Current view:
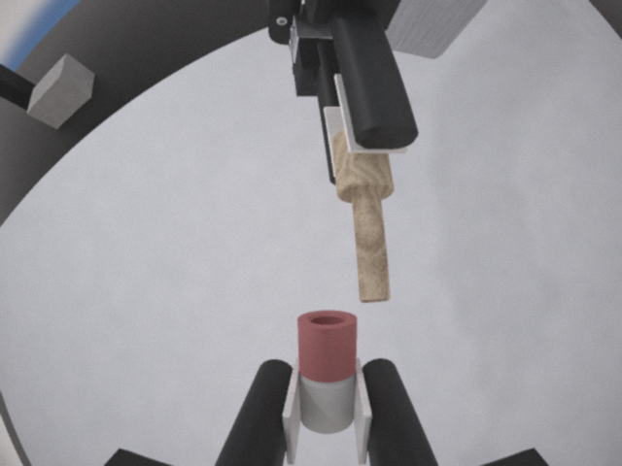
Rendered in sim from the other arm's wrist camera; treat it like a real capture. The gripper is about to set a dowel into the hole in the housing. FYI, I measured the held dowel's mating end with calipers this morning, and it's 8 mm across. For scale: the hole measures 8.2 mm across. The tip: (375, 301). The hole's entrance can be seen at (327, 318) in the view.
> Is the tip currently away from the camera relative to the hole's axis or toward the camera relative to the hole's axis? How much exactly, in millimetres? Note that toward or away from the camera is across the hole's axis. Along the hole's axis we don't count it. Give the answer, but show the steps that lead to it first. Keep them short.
Tip at (375, 301), hole at (327, 318)
Gap along the axis ≈ 3.0 mm
Pushed straight in, it lands at (374, 312)
Its miss has a component of 5.5 px away from the camera
Scale that way ≈ 1.2 px/mm
Offset = 5.5 / 1.2 = 4.6 mm
Final answer: away, 4.6 mm

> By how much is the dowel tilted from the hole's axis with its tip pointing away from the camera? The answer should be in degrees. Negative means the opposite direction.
-14

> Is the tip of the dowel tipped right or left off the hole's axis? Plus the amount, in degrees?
right, 4 deg

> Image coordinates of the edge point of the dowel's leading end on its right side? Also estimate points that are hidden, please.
(387, 300)

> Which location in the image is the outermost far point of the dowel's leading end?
(374, 301)

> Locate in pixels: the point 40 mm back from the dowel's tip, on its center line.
(361, 157)

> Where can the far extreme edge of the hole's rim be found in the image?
(328, 313)

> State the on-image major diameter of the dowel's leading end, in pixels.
26 px

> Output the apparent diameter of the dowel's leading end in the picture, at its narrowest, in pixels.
1 px

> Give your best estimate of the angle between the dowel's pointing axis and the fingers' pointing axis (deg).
6 deg

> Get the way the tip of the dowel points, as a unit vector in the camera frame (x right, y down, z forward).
[0.05, 0.97, -0.23]

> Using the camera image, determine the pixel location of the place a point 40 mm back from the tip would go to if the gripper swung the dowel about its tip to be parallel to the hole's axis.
(372, 143)
